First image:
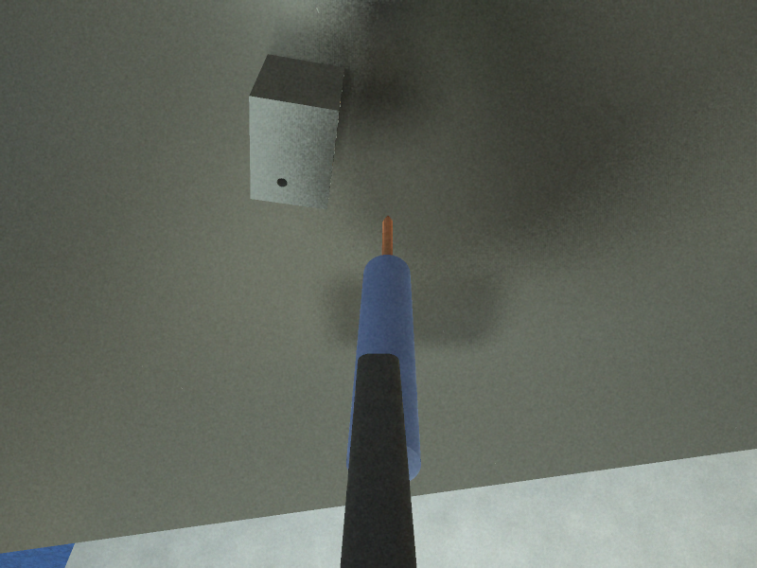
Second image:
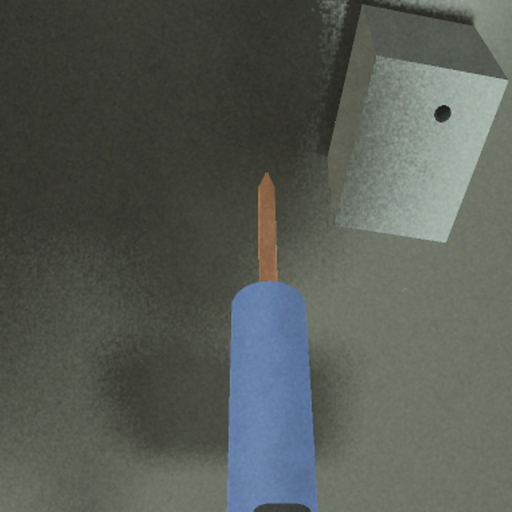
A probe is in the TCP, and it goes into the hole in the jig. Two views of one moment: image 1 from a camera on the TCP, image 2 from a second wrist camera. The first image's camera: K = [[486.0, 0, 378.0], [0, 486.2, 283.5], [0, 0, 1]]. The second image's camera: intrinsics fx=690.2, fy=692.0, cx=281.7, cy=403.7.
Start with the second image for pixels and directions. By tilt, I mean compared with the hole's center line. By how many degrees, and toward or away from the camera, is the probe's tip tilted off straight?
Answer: 11 degrees, toward the camera.
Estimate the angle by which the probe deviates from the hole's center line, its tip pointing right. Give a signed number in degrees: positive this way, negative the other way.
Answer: 1
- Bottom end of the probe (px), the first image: (387, 215)
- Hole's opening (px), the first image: (282, 182)
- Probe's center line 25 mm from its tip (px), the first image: (387, 263)
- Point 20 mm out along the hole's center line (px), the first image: (271, 222)
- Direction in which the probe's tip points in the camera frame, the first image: [0.02, -0.56, 0.83]
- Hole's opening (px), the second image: (442, 113)
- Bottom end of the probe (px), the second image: (266, 173)
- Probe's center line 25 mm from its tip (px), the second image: (268, 283)
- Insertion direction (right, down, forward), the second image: [0.00, -0.70, 0.71]
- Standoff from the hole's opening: 19.4 mm
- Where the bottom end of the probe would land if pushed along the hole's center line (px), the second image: (268, 124)
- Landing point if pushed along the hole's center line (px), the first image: (387, 177)
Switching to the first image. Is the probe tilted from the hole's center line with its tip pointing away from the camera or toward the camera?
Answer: Away
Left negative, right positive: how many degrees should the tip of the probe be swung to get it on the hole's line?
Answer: -3°
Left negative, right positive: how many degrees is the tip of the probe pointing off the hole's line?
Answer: 3°
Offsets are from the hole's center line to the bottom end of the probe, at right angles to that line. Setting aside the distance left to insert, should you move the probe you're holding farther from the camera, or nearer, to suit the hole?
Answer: Farther
